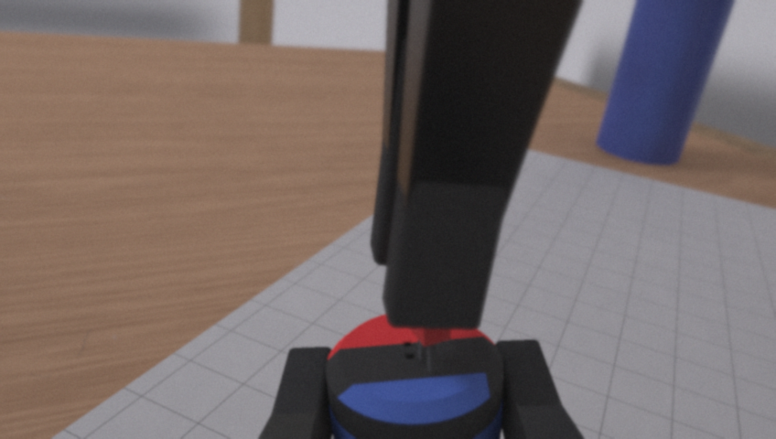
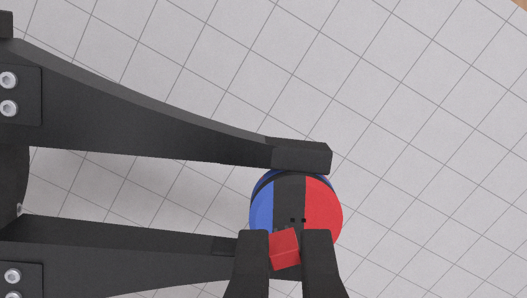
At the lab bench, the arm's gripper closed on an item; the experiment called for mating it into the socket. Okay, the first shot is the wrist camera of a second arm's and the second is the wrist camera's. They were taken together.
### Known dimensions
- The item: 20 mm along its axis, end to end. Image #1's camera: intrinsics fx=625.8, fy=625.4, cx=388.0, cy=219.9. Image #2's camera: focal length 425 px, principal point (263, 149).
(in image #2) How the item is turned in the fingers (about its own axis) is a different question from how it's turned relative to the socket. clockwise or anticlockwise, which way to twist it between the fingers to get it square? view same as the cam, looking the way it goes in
clockwise
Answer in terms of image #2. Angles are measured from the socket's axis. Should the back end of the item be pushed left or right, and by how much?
Left, 2°
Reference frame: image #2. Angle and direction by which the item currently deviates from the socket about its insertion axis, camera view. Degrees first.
18° counterclockwise
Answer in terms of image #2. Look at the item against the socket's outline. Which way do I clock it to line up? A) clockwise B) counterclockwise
A
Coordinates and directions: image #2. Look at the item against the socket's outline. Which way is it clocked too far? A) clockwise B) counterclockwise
B
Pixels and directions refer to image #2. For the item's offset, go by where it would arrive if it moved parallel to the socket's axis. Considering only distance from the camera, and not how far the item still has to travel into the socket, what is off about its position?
It is too far from the camera
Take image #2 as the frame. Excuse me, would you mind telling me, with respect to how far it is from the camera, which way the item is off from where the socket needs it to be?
Too far from the camera
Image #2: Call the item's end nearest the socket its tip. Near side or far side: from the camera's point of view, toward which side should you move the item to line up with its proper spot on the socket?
Near side
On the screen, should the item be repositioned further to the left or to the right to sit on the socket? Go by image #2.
It should be repositioned further to the right.
